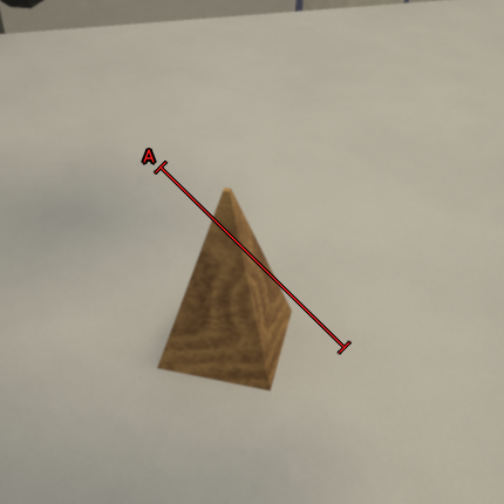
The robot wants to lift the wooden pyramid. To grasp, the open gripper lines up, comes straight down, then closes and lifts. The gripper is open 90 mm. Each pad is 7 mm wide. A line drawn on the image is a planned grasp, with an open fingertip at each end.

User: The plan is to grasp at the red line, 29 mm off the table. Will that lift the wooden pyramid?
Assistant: No
